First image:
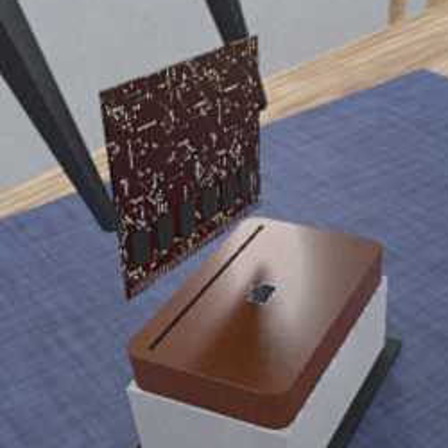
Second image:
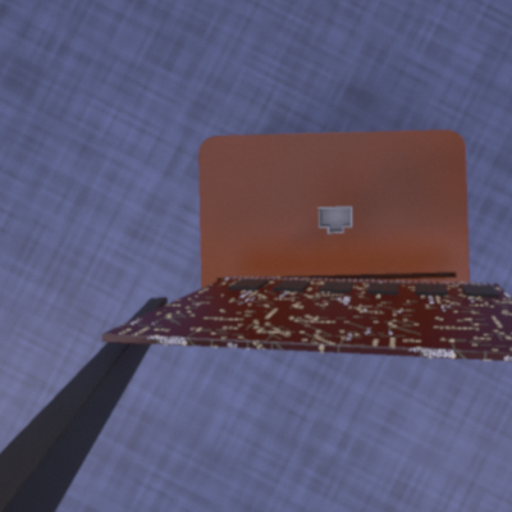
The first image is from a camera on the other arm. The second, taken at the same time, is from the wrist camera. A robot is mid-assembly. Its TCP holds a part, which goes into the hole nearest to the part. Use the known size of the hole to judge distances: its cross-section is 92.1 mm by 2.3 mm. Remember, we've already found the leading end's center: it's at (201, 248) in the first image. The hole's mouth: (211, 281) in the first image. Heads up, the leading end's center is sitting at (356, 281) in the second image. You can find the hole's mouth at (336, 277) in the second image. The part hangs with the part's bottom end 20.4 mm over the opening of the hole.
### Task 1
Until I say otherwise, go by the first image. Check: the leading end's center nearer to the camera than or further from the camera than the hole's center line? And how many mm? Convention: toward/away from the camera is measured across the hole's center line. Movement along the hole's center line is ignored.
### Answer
Nearer, 7 mm

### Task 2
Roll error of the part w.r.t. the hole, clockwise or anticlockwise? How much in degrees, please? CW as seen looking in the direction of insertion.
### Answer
Clockwise, 1 deg

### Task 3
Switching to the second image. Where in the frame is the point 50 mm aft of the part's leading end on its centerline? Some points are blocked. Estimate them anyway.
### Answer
(334, 323)

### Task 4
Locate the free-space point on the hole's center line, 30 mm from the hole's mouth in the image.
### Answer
(335, 294)

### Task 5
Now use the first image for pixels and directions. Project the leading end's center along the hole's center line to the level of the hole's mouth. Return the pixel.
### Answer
(208, 292)

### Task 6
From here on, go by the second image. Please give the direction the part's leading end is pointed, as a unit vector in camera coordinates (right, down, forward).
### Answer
[0.14, 0.01, 0.99]

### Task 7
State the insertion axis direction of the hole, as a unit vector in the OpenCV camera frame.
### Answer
[0.00, 0.02, 1.00]

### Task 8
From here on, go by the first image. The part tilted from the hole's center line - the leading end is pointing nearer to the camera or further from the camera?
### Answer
Nearer

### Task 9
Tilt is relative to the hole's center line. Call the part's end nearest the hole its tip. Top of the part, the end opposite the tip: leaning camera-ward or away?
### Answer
Away

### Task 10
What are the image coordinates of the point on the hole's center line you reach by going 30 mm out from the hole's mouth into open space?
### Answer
(202, 215)

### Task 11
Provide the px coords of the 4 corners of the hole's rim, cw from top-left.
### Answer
(258, 226), (263, 227), (154, 347), (149, 346)

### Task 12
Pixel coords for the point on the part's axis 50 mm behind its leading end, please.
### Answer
(192, 112)

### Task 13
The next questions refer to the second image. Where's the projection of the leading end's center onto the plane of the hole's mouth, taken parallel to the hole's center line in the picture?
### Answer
(355, 271)

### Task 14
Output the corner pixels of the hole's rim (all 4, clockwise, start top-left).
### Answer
(221, 277), (452, 271), (452, 277), (221, 283)

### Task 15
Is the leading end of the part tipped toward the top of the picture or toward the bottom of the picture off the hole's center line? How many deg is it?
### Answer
0 deg

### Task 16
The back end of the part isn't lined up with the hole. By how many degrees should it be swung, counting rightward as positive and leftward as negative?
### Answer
+8°

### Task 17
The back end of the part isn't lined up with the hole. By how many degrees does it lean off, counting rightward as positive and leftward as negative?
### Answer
-8°

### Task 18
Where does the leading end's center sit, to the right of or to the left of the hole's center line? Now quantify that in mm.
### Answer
Right, 7 mm

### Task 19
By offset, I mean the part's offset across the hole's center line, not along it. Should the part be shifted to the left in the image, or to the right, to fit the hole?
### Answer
It should be shifted to the left.
